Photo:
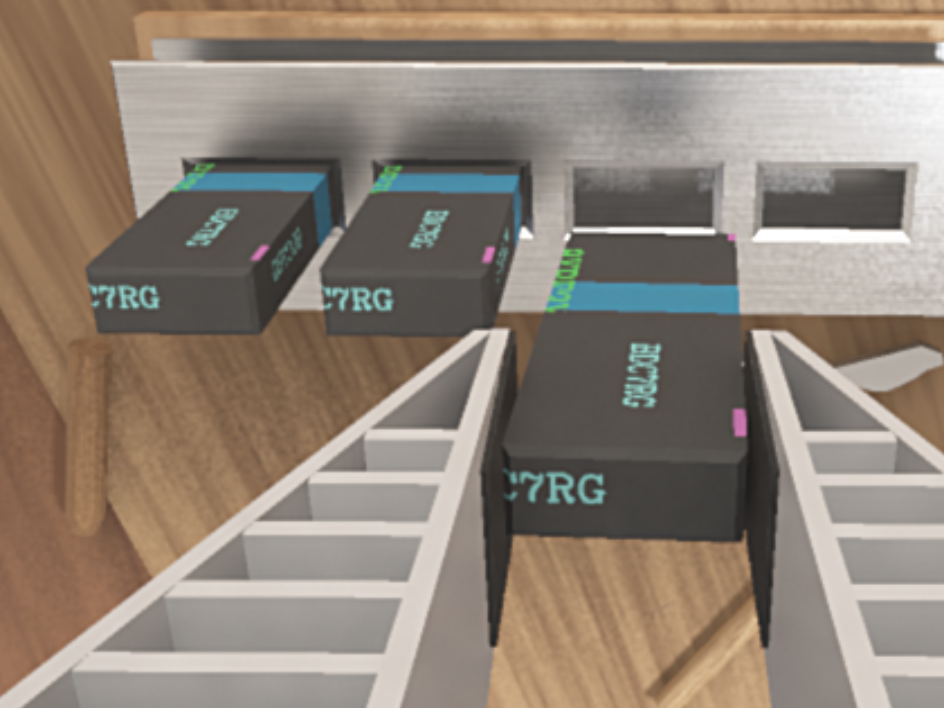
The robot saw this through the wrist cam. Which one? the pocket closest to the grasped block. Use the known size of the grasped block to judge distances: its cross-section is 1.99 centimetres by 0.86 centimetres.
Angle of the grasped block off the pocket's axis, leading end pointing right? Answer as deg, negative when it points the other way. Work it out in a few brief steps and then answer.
Leading end at (652, 263)
50 mm back along its center line: (630, 443)
If it were straight, that would be at (651, 454)
The difference has a component of 21.2 px left
At about 11.28 px/mm, that's 21.2 / 11.28 = 1.9 mm
Its tail end leans asin(1.9 / 50) = 2° that way, so its leading end points right
Final answer: 2

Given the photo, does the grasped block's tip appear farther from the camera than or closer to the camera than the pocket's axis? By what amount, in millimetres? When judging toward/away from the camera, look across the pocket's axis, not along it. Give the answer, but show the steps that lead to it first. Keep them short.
Leading end at (652, 263), pocket at (643, 200)
Gap along the axis ≈ 35.0 mm
Pushed straight in, it lands at (653, 182)
Its miss has a component of 18.4 px closer to the camera
Scale that way ≈ 6.67 px/mm
Offset = 18.4 / 6.67 = 2.8 mm
Final answer: 2.8 mm closer

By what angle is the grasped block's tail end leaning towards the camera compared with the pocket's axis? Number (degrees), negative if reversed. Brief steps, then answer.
Leading end at (652, 263)
50 mm back along its center line: (630, 443)
If it were straight, that would be at (651, 454)
The difference has a component of 10.3 px closer to the camera
At about 10.01 px/mm, that's 10.3 / 10.01 = 1.0 mm
Its tail end leans asin(1.0 / 50) = 1° that way, so its leading end points farther from the camera
Final answer: 1

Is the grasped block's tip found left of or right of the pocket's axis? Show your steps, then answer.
Leading end at (652, 263), pocket at (643, 200)
Gap along the axis ≈ 35.0 mm
Pushed straight in, it lands at (653, 182)
Its miss has a component of 9.7 px right
Scale that way ≈ 6.86 px/mm
Offset = 9.7 / 6.86 = 1.4 mm
Final answer: Right

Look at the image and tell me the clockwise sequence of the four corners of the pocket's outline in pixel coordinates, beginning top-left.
(572, 168), (715, 169), (713, 231), (573, 230)

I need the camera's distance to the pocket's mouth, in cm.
20.0 cm

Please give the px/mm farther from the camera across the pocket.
6.6

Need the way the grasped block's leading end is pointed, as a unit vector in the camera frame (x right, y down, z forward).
[0.06, -0.43, 0.90]

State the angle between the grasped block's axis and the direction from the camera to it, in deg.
19
